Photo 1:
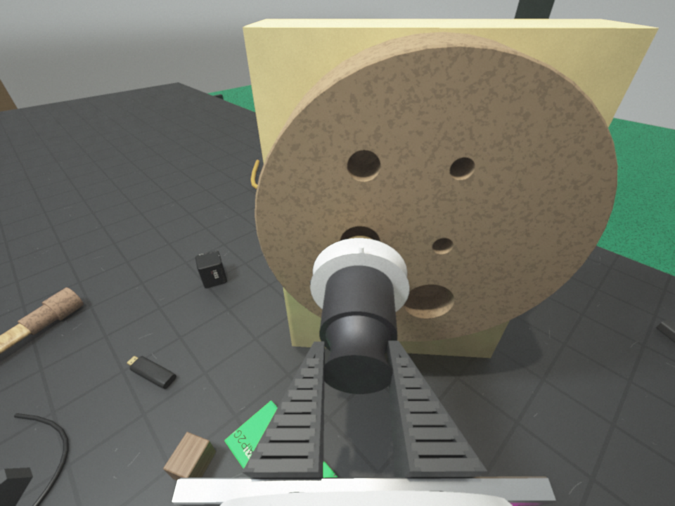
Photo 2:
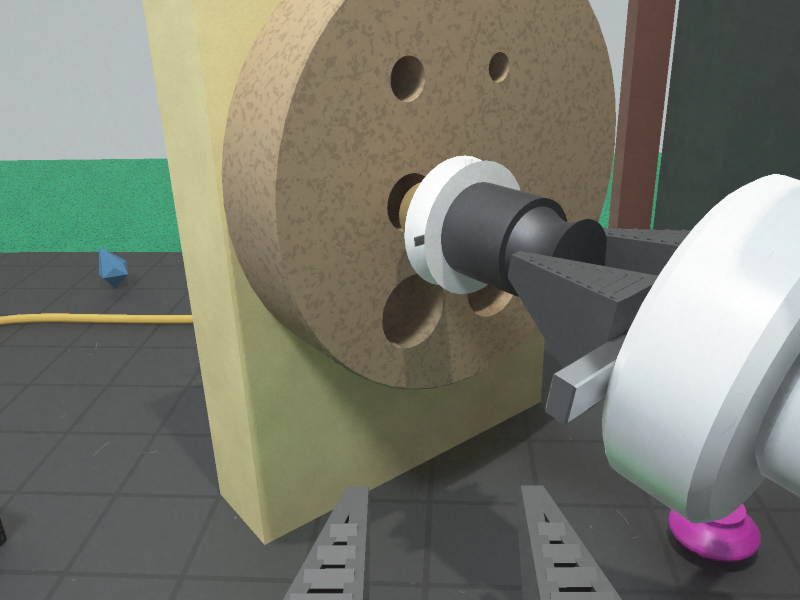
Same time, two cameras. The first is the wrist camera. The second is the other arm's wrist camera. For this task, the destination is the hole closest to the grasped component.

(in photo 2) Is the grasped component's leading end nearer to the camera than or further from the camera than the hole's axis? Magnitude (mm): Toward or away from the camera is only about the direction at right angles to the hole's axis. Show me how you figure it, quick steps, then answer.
Photo 2: leading end at (421, 210), hole at (411, 202)
Photo 1: leading end at (360, 251), hole at (360, 242)
Let g be the gap along the axis, d the offset away from photo 2's camera, and s the offset downward in photo 2
s ≈ 1.4 mm
In photo 2 it looks 4.3 mm out along the axis: 0.66 g + 0.75 d = 4.3
In photo 1 it looks 0.3 mm across the axis (right is positive): 0.9 d - 0.44 s = 0.3
Solving: g = 5.4 mm, d = 1.0 mm
=> further, 1.0 mm
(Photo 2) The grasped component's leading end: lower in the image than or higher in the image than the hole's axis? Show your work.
Leading end at (421, 210), hole at (411, 202)
Gap along the axis ≈ 5.4 mm
Pushed straight in, it lands at (411, 207)
Its miss has a component of 4.0 px toward the bottom of the picture
Scale that way ≈ 2.81 px/mm
Offset = 4.0 / 2.81 = 1.4 mm
=> lower
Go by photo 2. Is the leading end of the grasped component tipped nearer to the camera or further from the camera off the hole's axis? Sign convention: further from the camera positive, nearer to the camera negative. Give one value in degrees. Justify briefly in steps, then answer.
Leading end at (421, 210)
50 mm back along its center line: (526, 245)
If it were straight, that would be at (526, 245)
The difference has a component of 0.3 px further from the camera
At about 2.1 px/mm, that's 0.3 / 2.1 = 0.1 mm
Its tail end leans asin(0.1 / 50) = 0° that way
=> 0
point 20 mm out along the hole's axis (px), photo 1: (359, 268)
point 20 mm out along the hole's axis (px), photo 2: (448, 215)
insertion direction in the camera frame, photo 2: [-0.62, -0.30, 0.73]
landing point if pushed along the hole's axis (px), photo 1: (360, 245)
